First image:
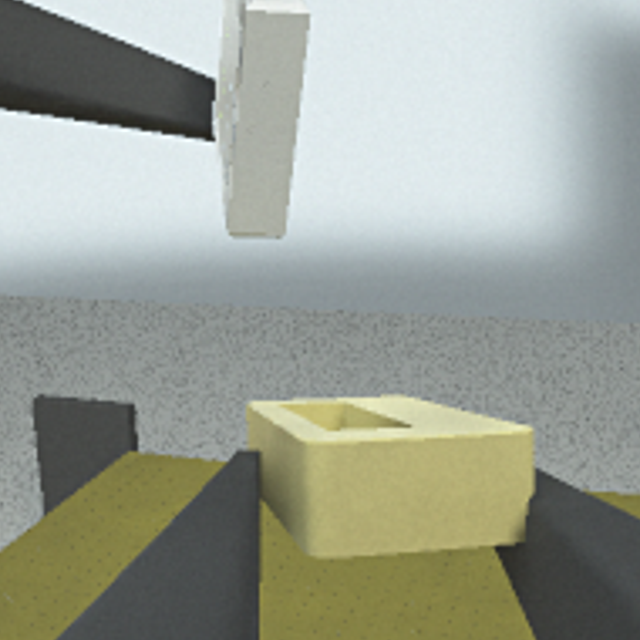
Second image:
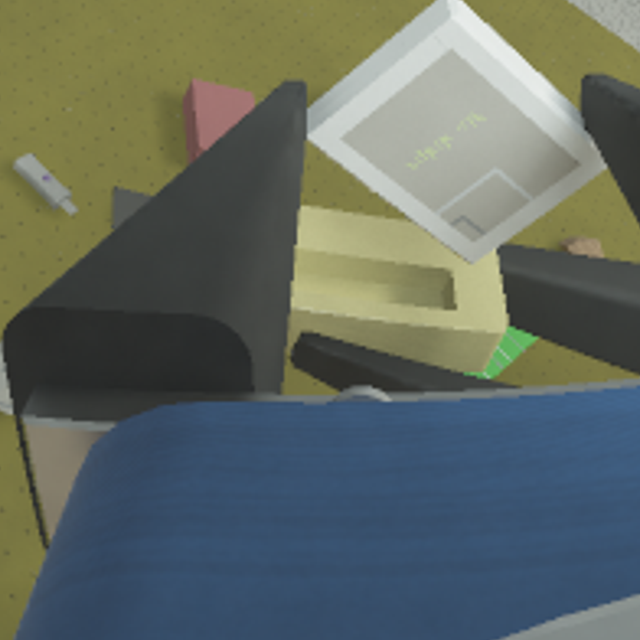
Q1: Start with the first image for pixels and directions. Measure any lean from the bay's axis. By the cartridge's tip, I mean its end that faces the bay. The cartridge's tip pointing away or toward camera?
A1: away
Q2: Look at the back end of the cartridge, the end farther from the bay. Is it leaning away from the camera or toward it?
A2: Toward it
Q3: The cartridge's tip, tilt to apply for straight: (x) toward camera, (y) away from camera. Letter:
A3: x
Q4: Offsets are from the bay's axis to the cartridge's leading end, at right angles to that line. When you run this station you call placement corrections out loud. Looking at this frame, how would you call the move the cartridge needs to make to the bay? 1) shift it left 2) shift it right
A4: 2
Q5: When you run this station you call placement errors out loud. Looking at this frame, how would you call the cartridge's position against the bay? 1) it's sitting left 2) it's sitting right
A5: 1
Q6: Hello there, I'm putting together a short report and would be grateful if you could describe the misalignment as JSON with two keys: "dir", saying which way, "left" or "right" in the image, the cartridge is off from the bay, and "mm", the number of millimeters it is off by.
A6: {"dir": "left", "mm": 14.9}
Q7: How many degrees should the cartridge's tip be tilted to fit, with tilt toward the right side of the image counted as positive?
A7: 7°
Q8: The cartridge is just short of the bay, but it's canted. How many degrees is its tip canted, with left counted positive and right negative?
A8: +7°
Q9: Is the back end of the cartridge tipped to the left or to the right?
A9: right
